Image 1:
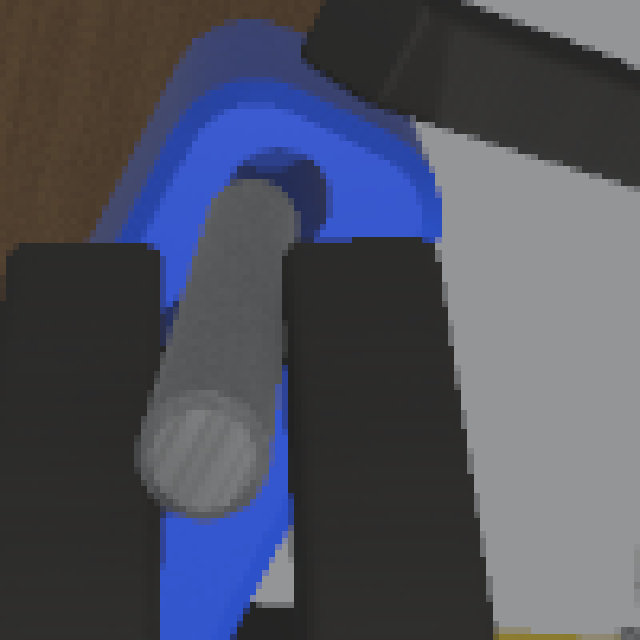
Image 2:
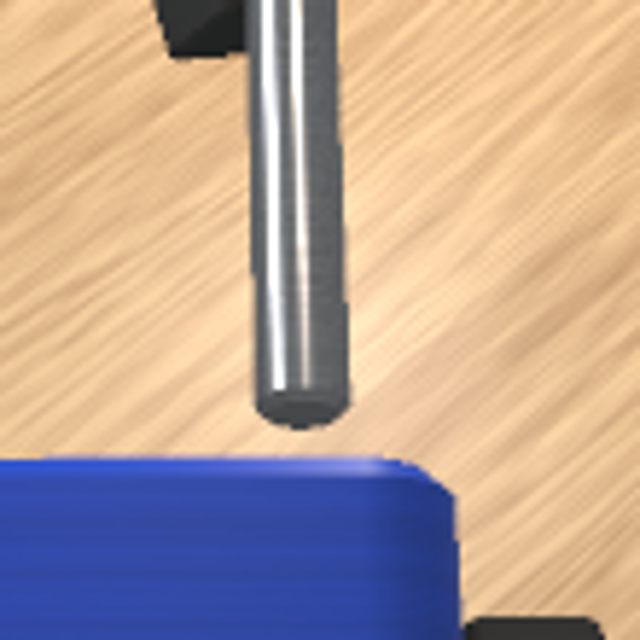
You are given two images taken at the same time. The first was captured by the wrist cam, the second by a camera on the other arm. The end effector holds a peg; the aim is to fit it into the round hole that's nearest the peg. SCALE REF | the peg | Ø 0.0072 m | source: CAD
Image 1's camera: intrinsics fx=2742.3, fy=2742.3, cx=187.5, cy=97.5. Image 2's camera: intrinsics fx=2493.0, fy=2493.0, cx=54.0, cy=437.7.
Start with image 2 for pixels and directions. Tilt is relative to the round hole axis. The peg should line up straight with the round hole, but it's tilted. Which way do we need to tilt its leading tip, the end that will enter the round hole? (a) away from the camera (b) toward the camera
a
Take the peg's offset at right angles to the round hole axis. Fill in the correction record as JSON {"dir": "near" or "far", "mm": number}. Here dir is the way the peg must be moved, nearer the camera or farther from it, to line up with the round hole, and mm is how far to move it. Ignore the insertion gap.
{"dir": "near", "mm": 1.8}
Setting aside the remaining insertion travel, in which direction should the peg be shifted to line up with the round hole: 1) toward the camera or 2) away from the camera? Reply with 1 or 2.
1
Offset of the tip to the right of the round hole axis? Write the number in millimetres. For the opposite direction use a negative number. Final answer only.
-1.3
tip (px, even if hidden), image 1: [252, 222]
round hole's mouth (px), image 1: [278, 200]
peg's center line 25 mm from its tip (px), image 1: [238, 290]
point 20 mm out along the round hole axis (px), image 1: [284, 258]
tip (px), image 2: [303, 415]
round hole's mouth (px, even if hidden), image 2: [323, 506]
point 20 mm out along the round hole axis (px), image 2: [314, 251]
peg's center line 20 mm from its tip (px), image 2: [296, 177]
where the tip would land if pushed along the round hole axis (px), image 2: [306, 513]
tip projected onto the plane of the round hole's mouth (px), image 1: [250, 201]
